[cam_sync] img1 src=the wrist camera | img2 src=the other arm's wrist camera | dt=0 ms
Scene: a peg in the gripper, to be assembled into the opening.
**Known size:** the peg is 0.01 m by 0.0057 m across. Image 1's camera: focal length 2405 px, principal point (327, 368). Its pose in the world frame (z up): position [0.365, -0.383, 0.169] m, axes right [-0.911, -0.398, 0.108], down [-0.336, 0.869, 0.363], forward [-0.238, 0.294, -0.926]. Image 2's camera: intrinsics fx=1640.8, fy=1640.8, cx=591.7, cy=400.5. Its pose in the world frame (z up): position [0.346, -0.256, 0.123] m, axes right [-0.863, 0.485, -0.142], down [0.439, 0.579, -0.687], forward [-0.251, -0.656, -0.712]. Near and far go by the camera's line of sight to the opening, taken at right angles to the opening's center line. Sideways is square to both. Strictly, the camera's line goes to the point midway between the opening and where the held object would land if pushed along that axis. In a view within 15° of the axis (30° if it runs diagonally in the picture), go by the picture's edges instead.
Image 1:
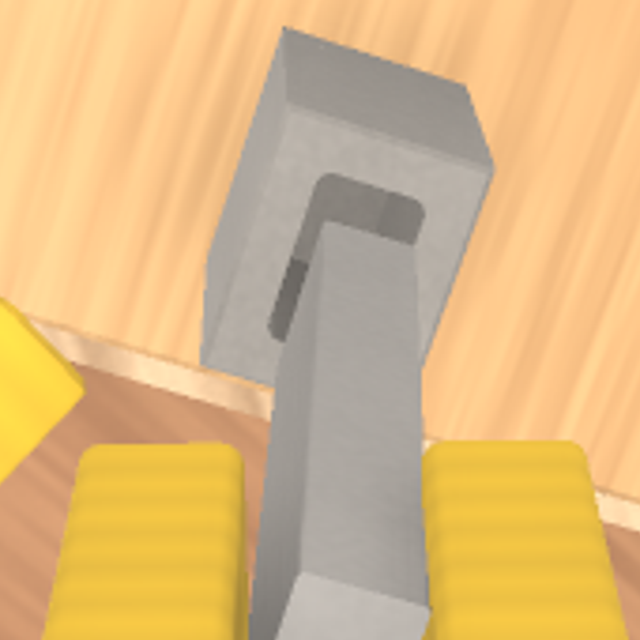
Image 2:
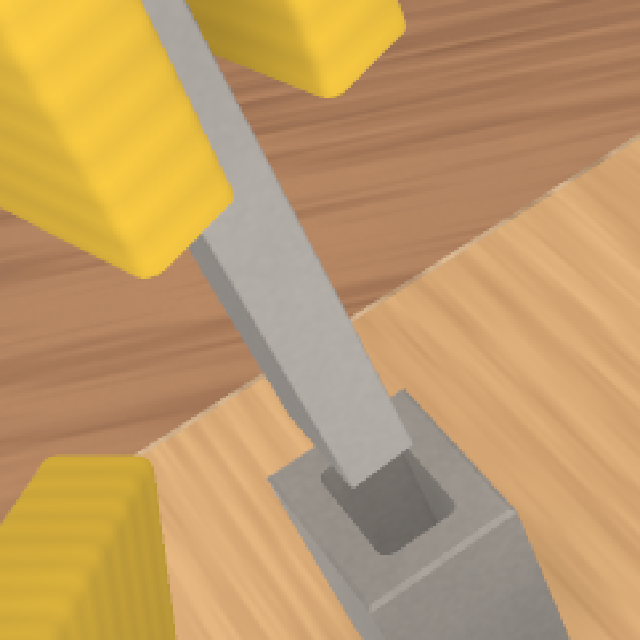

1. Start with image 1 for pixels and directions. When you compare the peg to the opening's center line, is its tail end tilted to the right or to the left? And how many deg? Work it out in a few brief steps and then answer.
Tip at (345, 310)
30 mm back along its center line: (336, 529)
If it were straight, that would be at (367, 511)
The difference has a component of 32.5 px to the left
At about 21.14 px/mm, that's 32.5 / 21.14 = 1.5 mm
Its tail end leans asin(1.5 / 30) = 3° that way, so its tip points to the right
Answer: Left, 3 degrees

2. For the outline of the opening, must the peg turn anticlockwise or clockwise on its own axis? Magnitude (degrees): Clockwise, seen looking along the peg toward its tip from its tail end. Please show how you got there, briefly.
Across its tip, its midline runs from (299, 296) to (391, 323)
Matched to the opening, that would run from (299, 295) to (391, 324)
So it's rolled about 1° anticlockwise
Answer: Clockwise, 1 degree

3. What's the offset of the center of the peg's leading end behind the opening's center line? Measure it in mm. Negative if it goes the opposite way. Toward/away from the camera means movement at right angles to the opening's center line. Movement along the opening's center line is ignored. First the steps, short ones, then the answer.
Image 1: tip at (345, 310), opening at (345, 270)
Image 2: tip at (349, 427), opening at (386, 491)
Let g be the gap along the axis, d the offset away from image 1's camera, and s the offset to the right in image 1
s ≈ -0.3 mm
In image 1 it looks 2.3 mm out along the axis: 0.3 g + 0.95 d = 2.3
In image 2 it looks 5.5 mm out along the axis: 0.67 g - 0.61 d + 0.42 s = 5.5
Solving: g = 8.2 mm, d = -0.2 mm
Answer: -0.2

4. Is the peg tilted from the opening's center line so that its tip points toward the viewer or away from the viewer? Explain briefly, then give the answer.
Tip at (345, 310)
30 mm back along its center line: (336, 529)
If it were straight, that would be at (367, 511)
The difference has a component of 15.4 px away from the viewer
At about 19.42 px/mm, that's 15.4 / 19.42 = 0.8 mm
Its tail end leans asin(0.8 / 30) = 2° that way, so its tip points toward the viewer
Answer: Toward

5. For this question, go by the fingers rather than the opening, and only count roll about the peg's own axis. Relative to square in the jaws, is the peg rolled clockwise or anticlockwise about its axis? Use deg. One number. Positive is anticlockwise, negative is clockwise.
-18
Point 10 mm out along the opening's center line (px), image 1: (351, 322)
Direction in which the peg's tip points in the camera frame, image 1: [0.02, -0.37, 0.93]
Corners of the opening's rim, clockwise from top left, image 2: (316, 475), (389, 427), (460, 508), (383, 560)
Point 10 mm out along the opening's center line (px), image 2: (345, 410)
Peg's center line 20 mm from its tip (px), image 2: (249, 250)
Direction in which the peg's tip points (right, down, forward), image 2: [0.21, 0.60, 0.77]
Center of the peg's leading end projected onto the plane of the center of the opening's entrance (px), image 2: (382, 493)
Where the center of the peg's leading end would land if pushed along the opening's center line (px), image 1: (341, 268)
